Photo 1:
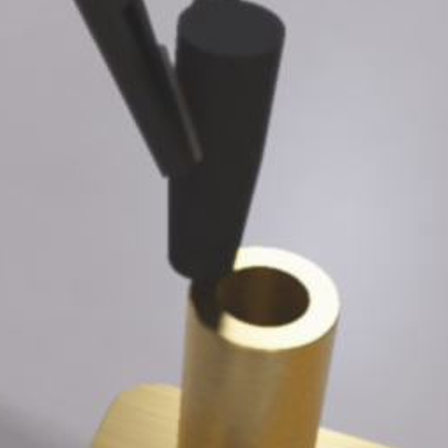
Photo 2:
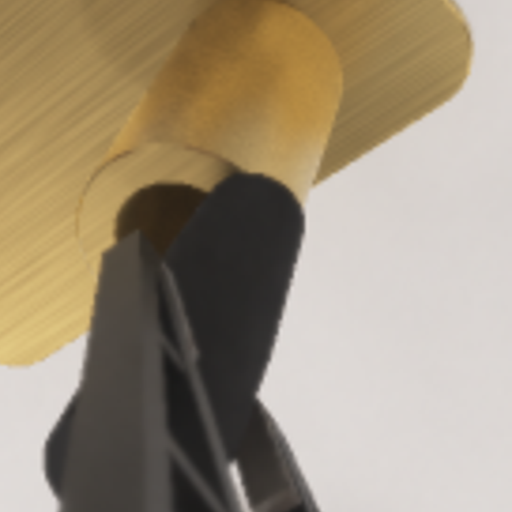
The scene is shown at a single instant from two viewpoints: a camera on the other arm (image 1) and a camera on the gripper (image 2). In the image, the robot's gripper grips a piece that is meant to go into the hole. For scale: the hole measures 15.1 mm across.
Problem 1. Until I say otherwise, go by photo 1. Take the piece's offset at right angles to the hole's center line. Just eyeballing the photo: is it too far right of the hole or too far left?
It's too far left.
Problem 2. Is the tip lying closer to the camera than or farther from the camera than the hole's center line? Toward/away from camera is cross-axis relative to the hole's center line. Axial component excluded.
Farther
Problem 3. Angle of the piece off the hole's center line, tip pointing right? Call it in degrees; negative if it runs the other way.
-2
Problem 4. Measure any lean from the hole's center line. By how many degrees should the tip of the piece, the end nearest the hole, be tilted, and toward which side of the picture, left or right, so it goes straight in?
2° to the right
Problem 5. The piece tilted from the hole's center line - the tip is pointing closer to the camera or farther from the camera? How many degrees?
Farther, 1°
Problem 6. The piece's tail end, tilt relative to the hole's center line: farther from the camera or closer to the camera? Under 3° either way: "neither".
neither
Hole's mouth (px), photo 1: [263, 295]
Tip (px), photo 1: [202, 258]
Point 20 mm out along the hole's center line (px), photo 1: [276, 196]
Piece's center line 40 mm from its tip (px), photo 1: [228, 46]
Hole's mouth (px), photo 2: [178, 241]
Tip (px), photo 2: [254, 218]
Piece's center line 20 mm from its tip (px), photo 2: [204, 322]
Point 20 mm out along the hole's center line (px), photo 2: [130, 341]
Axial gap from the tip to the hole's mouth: 3.1 mm
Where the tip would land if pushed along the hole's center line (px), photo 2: [260, 203]
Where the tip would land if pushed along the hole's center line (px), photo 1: [200, 273]
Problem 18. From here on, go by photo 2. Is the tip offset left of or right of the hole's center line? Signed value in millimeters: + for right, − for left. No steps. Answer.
6.6
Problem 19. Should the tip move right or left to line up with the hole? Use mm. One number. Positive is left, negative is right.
6.6
